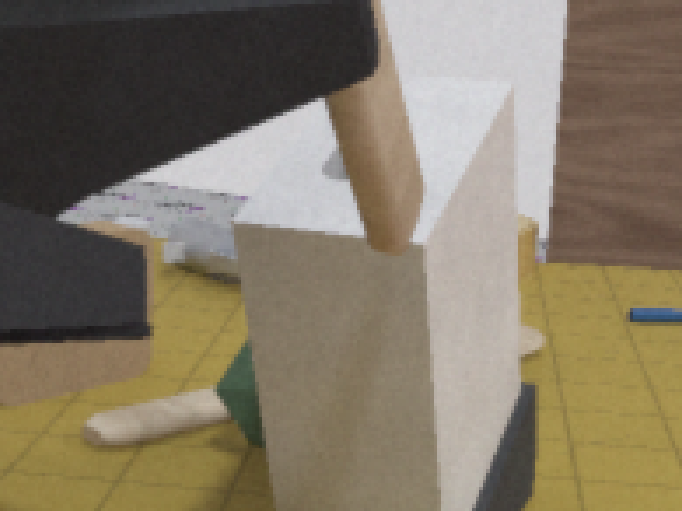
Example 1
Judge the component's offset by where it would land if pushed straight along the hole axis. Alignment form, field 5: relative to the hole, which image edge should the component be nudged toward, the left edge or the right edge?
Left edge

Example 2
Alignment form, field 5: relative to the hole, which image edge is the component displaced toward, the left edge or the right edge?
Right edge

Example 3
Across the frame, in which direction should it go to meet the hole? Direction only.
left

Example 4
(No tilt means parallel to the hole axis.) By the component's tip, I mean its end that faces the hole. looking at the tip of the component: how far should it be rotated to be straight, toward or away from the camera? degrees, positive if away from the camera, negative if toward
-21°

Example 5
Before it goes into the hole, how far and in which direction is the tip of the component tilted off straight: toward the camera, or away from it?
21° away from the camera

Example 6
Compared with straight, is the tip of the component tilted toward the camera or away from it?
The tip is tilted 21° away from the camera.

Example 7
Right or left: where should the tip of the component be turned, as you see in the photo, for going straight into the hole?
left

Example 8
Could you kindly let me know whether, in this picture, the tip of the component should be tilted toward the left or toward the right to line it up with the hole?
The tip should be tilted toward the left.

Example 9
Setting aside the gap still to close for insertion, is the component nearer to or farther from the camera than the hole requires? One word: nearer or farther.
nearer

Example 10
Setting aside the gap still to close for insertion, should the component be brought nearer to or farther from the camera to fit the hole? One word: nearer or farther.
farther
